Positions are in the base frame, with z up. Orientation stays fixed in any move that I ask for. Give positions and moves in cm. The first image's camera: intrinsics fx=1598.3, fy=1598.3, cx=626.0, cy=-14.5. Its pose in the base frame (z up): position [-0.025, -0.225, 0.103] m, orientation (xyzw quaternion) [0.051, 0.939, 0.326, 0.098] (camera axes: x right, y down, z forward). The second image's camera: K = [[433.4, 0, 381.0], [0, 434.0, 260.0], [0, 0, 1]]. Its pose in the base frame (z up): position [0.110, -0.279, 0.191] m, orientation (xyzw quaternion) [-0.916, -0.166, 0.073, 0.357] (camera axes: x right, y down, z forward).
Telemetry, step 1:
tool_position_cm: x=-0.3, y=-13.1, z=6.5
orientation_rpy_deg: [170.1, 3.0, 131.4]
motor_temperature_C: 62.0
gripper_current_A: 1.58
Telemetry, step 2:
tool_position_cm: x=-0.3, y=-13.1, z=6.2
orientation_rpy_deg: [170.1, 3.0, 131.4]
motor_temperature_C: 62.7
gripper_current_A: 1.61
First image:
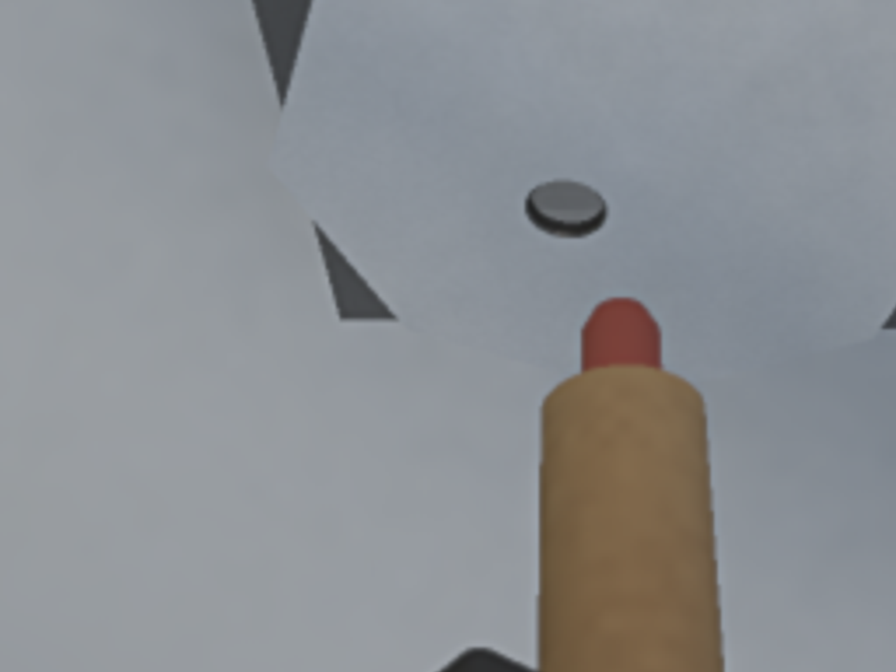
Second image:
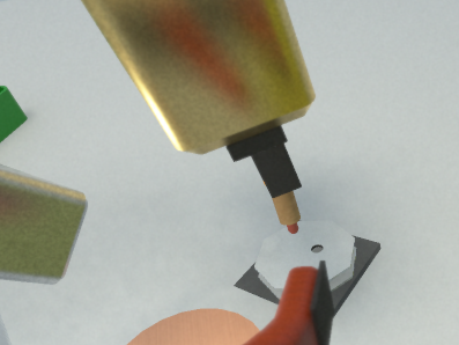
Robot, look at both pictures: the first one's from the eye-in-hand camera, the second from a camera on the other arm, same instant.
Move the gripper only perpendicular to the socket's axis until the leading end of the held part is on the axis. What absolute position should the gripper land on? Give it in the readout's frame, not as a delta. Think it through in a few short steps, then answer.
Now at x=-0.3, y=-13.1, z=6.2
Move by x=0.7, y=0.7, z=0.0
x: -0.3 + 0.7 = 0.4
y: -13.1 + 0.7 = -12.4
z: 6.2 + 0.0 = 6.2
=> x=0.4, y=-12.4, z=6.2
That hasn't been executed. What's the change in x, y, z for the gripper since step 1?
x=0.0, y=0.0, z=-0.3
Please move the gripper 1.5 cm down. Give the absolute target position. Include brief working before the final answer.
Now at x=-0.3, y=-13.1, z=6.2
Move by x=0.0, y=0.0, z=-1.5
x: -0.3 + 0.0 = -0.3
y: -13.1 + 0.0 = -13.1
z: 6.2 - 1.5 = 4.7
=> x=-0.3, y=-13.1, z=4.7
